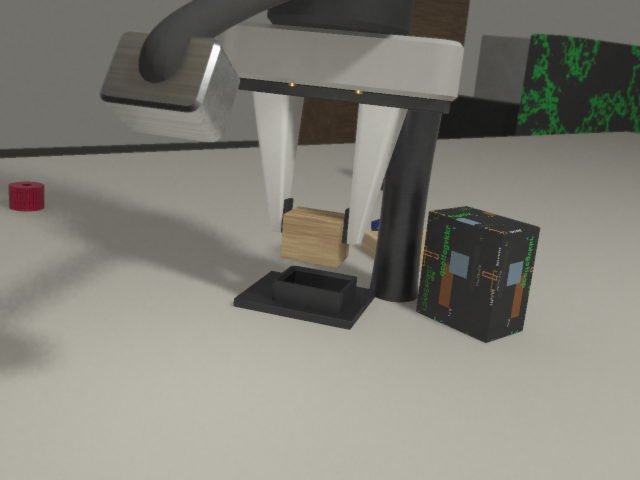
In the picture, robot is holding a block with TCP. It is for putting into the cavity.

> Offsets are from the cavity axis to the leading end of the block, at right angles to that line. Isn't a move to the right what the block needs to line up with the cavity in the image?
Yes

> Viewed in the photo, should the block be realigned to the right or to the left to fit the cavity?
Right

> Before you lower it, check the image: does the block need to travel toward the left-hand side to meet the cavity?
No

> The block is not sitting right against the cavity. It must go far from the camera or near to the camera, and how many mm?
Far from the camera, by 6 mm.

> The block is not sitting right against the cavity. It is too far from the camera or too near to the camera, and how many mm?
Too near to the camera, by 6 mm.
